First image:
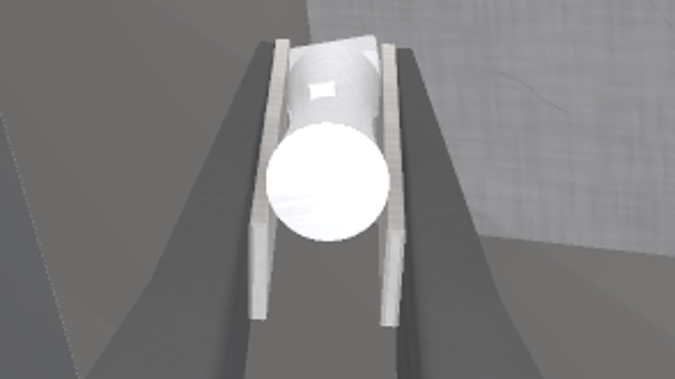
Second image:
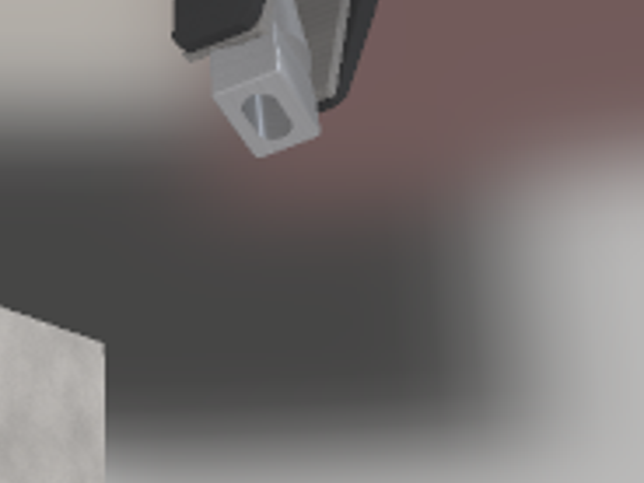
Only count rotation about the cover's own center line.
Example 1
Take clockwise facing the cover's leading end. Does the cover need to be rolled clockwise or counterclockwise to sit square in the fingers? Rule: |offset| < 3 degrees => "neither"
counterclockwise
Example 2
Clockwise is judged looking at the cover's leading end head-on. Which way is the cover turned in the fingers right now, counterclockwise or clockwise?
clockwise
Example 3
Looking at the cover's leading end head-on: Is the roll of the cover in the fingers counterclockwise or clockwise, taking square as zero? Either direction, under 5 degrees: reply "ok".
clockwise
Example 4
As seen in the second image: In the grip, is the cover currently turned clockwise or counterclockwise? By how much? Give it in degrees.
12 degrees clockwise
